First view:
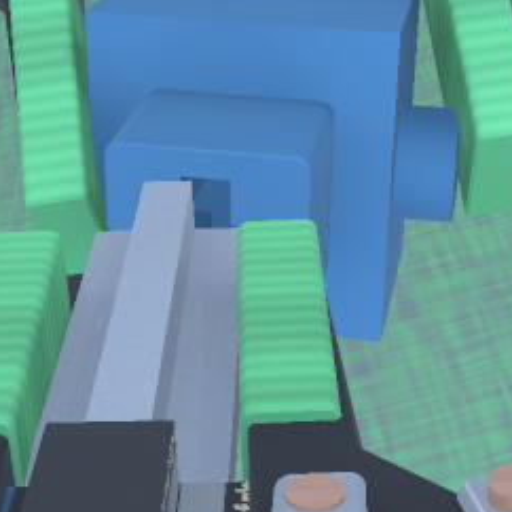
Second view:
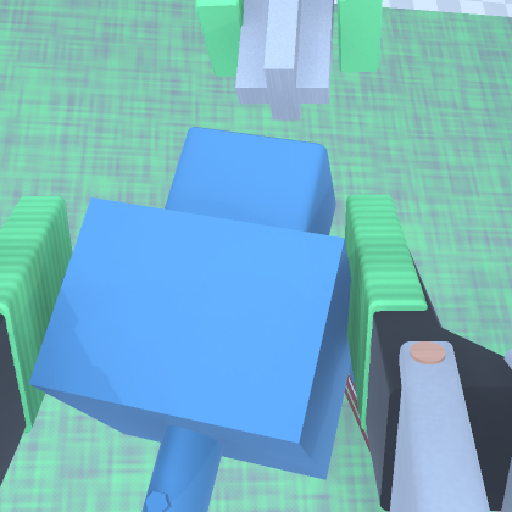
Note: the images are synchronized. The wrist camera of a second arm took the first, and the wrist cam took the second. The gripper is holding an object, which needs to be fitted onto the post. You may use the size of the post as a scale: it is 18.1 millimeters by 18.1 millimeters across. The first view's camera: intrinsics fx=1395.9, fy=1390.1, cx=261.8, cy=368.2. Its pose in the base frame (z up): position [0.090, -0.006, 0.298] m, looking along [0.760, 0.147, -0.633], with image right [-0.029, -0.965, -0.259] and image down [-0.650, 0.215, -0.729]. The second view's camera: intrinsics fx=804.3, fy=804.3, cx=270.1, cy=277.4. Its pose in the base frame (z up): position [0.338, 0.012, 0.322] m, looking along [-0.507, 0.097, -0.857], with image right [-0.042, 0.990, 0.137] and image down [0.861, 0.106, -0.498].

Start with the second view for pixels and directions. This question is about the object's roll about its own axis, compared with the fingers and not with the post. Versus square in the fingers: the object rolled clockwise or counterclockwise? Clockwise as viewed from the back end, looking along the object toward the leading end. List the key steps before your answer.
Across its leading end, its midline runs from [202, 159] to [332, 178]
Square in the fingers, that would run from [200, 154] to [332, 182]
So it's rolled about 9° counterclockwise
So: counterclockwise

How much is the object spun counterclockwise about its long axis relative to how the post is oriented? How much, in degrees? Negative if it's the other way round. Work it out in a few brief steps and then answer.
Across its leading end, its midline runs from [202, 159] to [332, 178]
Matched to the post, that would run from [201, 157] to [332, 179]
So it's rolled about 3° counterclockwise
So: +3

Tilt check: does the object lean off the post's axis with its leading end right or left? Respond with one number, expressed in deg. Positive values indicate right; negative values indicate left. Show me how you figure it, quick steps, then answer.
Leading end at [266, 168]
50 mm back along its center line: [201, 414]
If it were straight, that would be at [246, 420]
The difference has a component of 45.8 px left
At about 5.61 px/mm, that's 45.8 / 5.61 = 8.2 mm
Its back end leans asin(8.2 / 50) = 9° that way, so its leading end points right
So: +9

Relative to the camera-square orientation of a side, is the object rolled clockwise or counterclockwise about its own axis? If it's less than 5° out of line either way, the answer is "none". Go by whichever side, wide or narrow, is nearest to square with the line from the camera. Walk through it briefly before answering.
Across its leading end, its midline runs from [202, 159] to [332, 178]
Square to the camera, that would run from [200, 150] to [331, 186]
So it's rolled about 16° counterclockwise
So: counterclockwise

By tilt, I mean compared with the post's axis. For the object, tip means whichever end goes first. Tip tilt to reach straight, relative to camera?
2° away from the camera.

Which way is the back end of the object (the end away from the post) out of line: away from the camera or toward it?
Away from the camera

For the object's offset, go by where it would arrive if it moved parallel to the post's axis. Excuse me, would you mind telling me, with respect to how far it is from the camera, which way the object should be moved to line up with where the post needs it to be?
Nearer the camera

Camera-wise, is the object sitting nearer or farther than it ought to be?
farther
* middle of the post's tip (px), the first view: [173, 250]
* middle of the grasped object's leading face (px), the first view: [206, 246]
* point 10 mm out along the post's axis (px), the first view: [179, 217]
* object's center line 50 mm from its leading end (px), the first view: [274, 117]
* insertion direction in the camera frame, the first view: [-0.02, 0.50, -0.87]
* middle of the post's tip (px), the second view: [282, 95]
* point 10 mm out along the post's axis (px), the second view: [279, 140]
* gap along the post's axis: 13.1 mm
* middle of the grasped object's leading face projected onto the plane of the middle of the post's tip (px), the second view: [270, 111]
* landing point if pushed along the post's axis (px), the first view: [200, 291]
